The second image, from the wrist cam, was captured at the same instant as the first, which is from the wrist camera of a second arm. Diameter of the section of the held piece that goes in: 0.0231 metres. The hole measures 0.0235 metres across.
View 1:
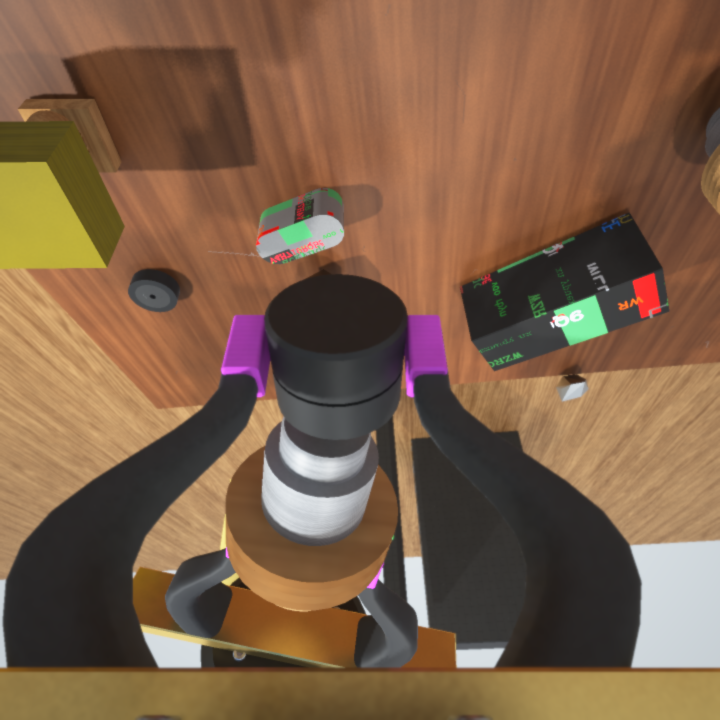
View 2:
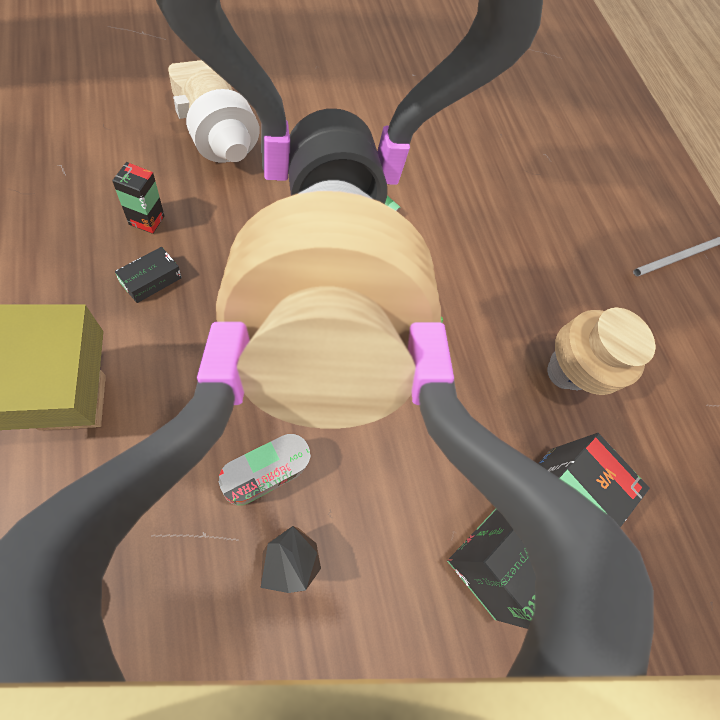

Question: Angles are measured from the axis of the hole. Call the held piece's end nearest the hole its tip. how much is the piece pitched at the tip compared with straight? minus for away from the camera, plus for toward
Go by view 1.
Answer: -4.8°
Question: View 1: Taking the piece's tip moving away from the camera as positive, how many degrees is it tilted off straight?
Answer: 4.8°
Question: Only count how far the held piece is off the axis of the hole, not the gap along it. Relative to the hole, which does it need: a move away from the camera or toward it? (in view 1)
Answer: away
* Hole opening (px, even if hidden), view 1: (339, 390)
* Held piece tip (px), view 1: (327, 424)
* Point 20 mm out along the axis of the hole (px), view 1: (340, 442)
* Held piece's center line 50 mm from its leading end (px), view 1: (307, 536)
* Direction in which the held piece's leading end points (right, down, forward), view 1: [0.17, -0.79, -0.58]
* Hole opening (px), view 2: (339, 197)
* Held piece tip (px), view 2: (334, 215)
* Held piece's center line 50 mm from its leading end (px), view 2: (329, 344)
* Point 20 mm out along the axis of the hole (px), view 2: (349, 241)
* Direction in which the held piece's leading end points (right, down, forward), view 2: [-0.01, -0.76, 0.65]
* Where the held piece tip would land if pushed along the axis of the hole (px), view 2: (330, 192)
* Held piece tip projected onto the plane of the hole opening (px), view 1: (325, 395)
